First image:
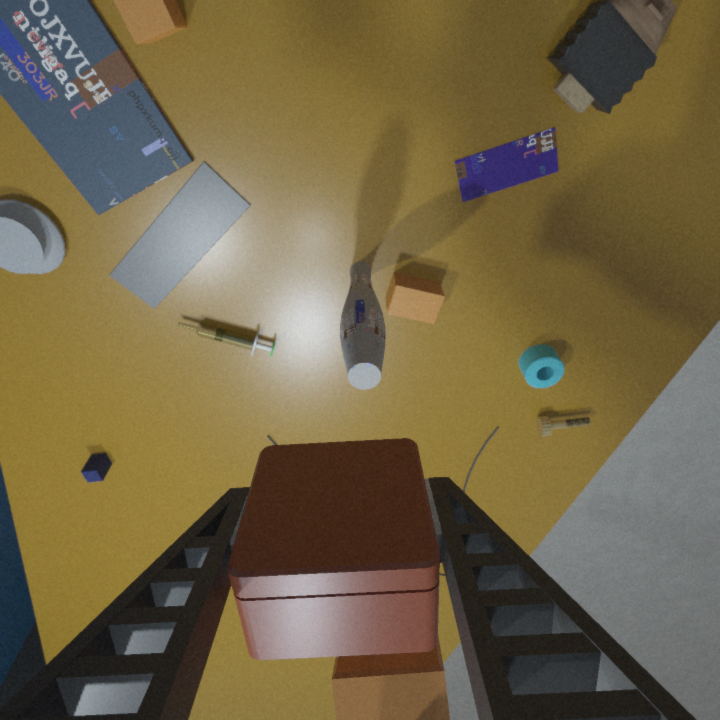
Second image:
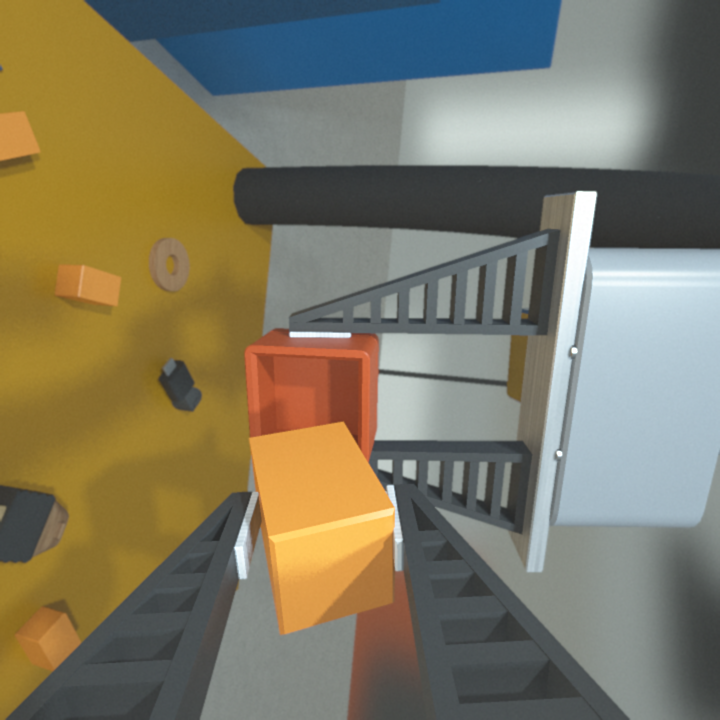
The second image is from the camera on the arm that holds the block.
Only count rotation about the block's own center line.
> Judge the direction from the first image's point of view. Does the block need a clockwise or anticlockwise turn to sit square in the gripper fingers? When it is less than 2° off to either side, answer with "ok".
ok
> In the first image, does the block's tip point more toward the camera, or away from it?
Toward
